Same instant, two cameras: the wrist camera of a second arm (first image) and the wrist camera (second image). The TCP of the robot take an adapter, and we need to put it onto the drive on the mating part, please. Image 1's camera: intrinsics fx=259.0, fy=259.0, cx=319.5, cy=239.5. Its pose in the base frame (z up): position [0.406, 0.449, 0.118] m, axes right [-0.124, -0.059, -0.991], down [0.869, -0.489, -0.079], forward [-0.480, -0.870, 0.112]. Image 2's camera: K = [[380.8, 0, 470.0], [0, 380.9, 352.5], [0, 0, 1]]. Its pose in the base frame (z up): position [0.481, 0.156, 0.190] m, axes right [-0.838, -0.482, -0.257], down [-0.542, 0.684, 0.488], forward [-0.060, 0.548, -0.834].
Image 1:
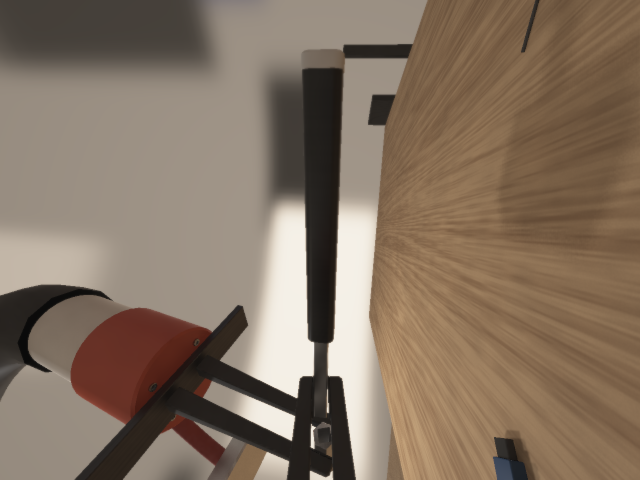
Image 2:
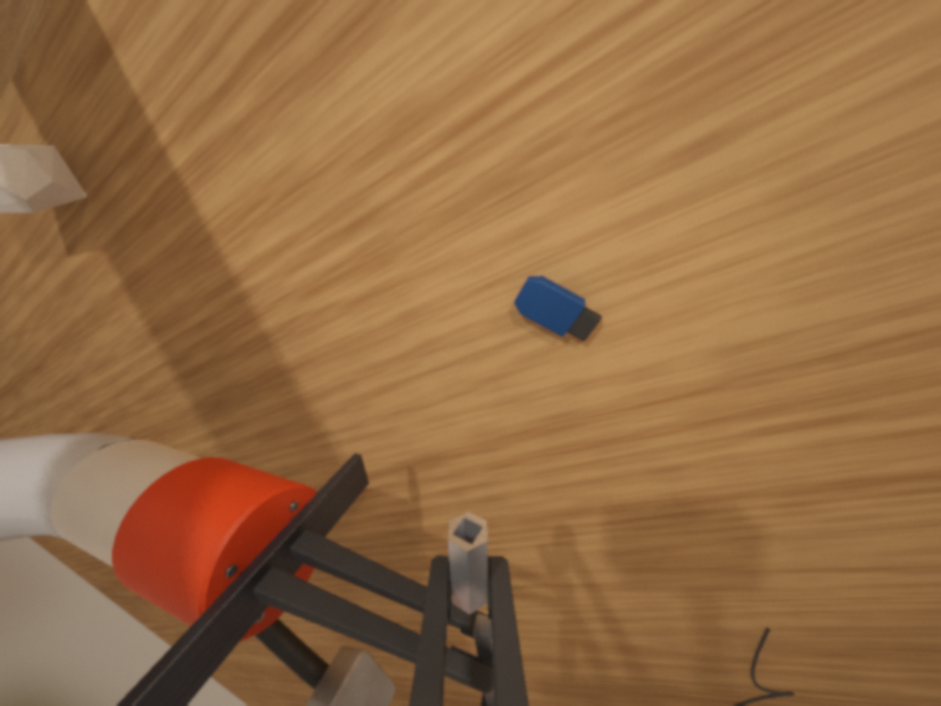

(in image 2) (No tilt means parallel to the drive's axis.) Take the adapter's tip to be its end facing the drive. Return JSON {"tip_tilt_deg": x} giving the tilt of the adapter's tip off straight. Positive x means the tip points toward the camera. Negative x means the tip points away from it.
{"tip_tilt_deg": -2}
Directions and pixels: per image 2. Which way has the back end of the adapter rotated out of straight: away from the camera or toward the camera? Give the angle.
Toward the camera, 2°
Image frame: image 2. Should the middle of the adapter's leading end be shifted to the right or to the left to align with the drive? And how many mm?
right, 2.8 mm
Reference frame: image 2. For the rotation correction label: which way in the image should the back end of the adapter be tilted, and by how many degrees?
Left, 5°
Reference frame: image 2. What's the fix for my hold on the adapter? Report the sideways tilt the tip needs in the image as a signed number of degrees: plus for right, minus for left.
5°
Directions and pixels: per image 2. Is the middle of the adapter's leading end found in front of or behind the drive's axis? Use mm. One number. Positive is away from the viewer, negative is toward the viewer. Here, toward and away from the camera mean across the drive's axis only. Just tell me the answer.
4.1
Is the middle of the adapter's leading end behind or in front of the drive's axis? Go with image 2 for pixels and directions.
behind
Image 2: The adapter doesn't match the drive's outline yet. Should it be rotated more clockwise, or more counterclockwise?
It should be rotated more counterclockwise.
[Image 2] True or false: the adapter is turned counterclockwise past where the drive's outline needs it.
False
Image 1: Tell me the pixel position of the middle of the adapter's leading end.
(324, 435)
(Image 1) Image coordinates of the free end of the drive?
(320, 411)
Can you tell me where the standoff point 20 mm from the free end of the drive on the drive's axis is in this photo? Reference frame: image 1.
(320, 434)
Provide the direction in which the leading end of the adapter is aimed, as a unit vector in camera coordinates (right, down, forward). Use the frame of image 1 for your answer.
[-0.01, -0.87, -0.49]
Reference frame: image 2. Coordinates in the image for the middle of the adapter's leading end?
(470, 593)
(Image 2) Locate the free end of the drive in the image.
(483, 625)
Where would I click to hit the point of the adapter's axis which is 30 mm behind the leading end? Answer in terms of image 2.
(468, 536)
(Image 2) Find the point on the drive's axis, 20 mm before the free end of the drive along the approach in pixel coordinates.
(478, 590)
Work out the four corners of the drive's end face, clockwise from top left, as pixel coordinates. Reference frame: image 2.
(477, 613), (495, 617), (490, 638), (472, 633)
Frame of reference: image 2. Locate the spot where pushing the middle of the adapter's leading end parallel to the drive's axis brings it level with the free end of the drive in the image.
(473, 614)
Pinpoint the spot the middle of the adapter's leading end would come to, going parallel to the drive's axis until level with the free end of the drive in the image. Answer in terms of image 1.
(324, 420)
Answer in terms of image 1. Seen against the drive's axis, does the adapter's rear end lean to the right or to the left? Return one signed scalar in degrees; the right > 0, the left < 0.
0
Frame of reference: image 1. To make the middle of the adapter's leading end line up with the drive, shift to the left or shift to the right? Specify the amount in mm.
left, 2.1 mm
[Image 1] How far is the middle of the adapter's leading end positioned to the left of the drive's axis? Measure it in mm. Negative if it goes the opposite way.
-2.1
